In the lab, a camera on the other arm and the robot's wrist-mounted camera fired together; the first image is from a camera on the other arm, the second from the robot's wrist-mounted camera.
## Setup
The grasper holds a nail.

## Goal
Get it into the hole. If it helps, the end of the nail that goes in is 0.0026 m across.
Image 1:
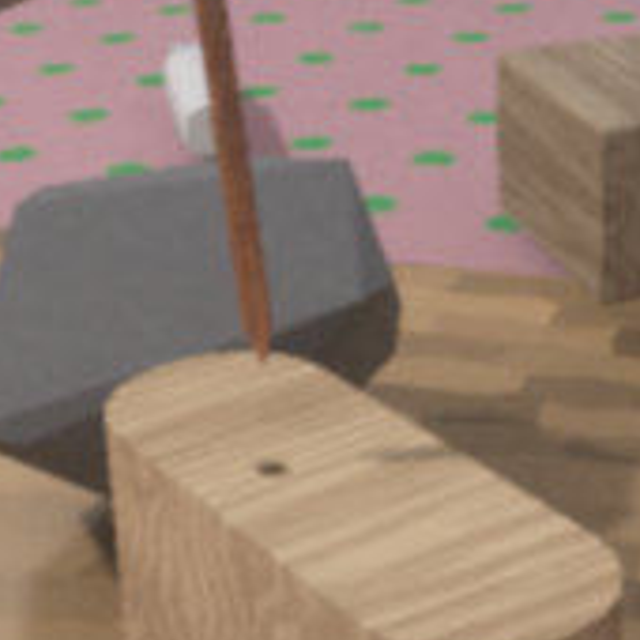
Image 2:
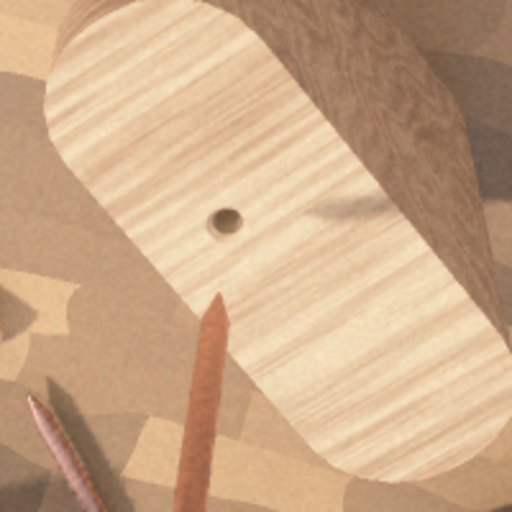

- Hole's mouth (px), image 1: (276, 465)
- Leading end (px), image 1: (263, 363)
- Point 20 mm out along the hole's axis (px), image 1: (264, 251)
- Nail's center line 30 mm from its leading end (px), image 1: (214, 28)
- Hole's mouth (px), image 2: (227, 224)
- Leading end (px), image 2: (219, 293)
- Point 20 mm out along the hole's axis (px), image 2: (223, 363)
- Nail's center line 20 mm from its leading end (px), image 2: (195, 465)
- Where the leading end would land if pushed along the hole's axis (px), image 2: (221, 228)
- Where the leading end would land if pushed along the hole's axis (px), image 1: (269, 467)
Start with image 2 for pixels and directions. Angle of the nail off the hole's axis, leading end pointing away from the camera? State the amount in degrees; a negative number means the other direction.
-4.4
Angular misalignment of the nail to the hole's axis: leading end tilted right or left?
Right
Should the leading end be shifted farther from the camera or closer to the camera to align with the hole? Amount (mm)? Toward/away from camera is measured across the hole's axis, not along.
Closer, 0.4 mm
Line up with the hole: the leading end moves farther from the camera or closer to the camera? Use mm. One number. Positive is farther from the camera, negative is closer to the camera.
-0.4
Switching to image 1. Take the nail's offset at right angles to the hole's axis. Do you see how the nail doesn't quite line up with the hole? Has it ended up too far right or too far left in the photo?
It's ended up too far left.
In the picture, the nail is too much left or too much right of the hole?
Too much left
